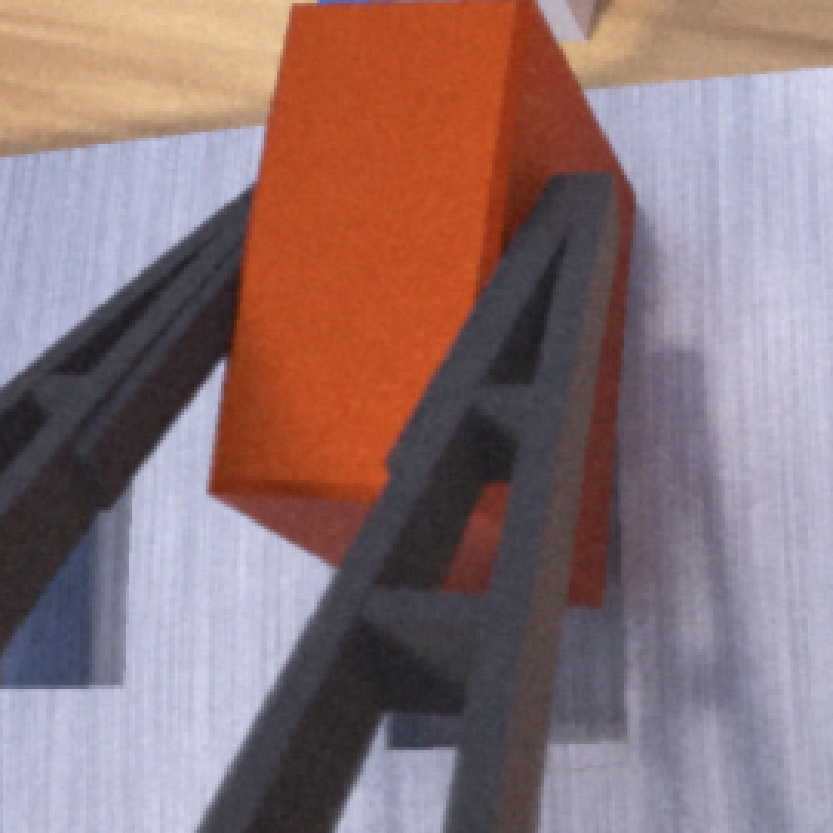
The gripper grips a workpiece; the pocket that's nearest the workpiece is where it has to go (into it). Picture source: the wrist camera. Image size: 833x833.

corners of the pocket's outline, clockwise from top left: (391, 314), (617, 295), (627, 741), (385, 750)
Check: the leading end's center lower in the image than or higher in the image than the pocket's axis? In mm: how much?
10.3 mm higher
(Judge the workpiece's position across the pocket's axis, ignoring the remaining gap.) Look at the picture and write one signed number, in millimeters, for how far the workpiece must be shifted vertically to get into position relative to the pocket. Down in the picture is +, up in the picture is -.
+10.3 mm
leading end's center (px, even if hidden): (515, 396)
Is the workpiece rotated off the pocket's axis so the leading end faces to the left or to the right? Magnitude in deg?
0 degrees
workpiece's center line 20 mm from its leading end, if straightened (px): (437, 312)
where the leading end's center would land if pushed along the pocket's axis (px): (516, 396)
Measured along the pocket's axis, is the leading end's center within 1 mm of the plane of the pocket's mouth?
yes
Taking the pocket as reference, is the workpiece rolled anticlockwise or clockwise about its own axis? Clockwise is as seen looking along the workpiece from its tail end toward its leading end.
clockwise
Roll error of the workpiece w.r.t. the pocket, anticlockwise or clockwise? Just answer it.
clockwise
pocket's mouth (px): (500, 519)
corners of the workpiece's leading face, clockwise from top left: (447, 210), (628, 210), (596, 598), (403, 590)
